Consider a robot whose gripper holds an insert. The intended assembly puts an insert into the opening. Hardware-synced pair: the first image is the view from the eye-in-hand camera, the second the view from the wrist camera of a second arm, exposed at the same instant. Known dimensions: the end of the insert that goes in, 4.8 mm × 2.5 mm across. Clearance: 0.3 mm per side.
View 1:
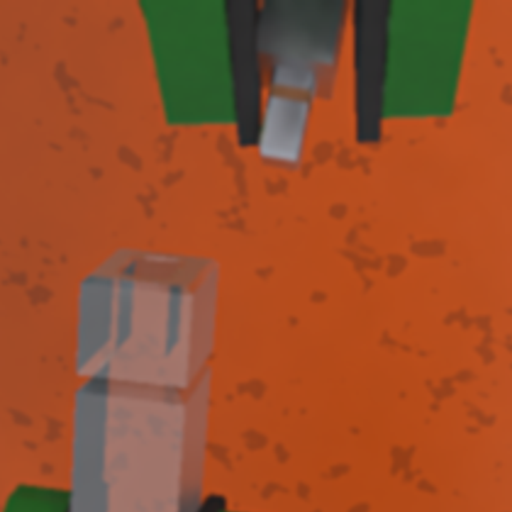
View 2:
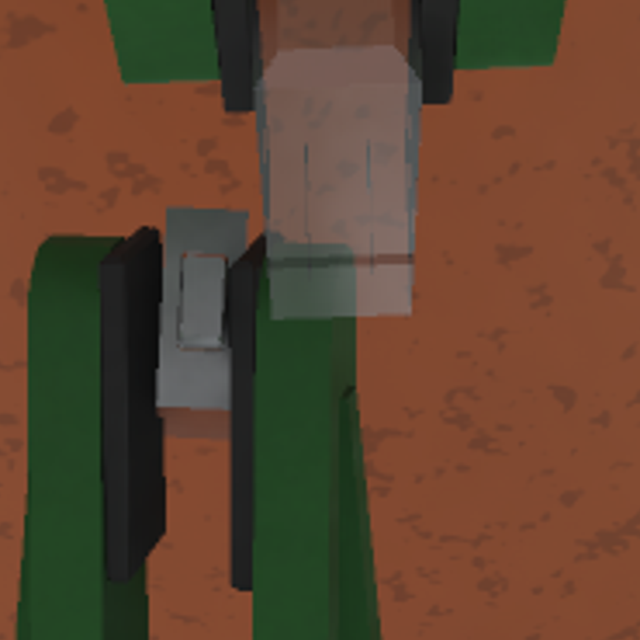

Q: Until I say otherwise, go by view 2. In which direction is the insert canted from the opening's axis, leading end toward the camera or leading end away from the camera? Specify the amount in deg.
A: toward, 18 degrees

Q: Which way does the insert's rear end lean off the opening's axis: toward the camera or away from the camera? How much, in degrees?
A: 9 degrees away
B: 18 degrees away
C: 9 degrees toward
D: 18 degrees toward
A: B

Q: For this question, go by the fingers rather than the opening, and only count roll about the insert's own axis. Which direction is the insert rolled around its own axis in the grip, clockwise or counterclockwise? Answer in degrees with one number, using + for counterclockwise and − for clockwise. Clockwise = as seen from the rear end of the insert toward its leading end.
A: -1

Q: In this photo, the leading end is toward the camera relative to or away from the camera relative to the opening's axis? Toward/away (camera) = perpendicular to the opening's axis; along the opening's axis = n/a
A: away

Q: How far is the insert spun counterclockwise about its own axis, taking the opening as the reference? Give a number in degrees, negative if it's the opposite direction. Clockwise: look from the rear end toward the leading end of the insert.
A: +4

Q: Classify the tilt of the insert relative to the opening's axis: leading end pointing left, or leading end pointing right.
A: right

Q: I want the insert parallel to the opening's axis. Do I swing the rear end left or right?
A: right

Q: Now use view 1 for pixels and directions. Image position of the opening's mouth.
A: x=152, y=266

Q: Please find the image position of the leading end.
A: x=279, y=163

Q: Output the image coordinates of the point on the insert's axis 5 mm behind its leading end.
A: x=294, y=79

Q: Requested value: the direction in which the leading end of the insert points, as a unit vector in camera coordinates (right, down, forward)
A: [-0.18, 0.98, 0.11]

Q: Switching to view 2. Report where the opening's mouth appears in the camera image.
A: x=339, y=235

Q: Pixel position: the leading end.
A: x=202, y=296

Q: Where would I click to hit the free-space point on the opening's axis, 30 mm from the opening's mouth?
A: x=343, y=452

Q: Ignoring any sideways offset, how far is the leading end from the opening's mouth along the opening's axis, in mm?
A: 7.1 mm

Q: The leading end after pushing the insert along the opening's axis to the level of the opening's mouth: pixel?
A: x=193, y=237

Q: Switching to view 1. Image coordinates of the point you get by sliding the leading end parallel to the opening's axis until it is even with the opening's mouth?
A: x=269, y=279
